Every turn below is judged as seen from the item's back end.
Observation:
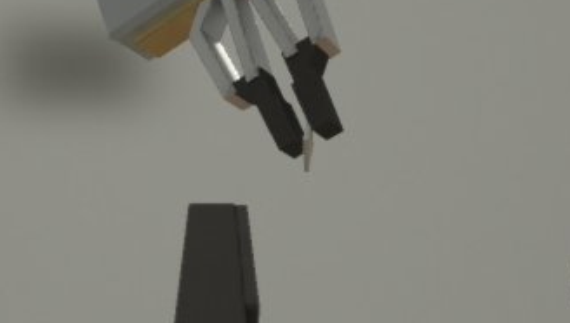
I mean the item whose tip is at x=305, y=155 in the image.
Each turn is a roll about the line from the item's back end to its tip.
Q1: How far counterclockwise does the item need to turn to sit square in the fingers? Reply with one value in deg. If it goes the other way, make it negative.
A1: -31
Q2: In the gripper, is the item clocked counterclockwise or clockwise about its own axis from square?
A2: counterclockwise
